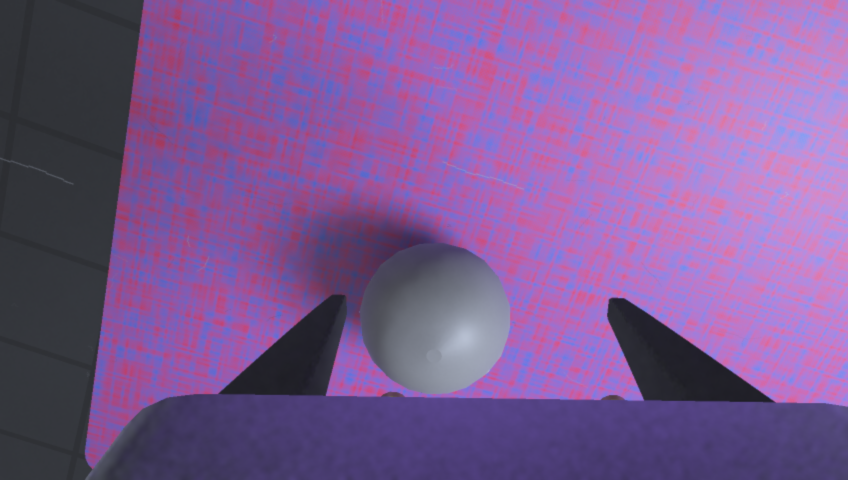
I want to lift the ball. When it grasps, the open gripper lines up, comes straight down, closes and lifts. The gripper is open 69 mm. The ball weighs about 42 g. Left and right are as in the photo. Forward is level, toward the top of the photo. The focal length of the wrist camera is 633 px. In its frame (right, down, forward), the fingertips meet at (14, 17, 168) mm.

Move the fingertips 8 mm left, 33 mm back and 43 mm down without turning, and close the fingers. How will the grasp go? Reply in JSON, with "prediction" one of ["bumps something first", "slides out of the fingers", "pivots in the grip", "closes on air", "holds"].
{"prediction": "holds"}
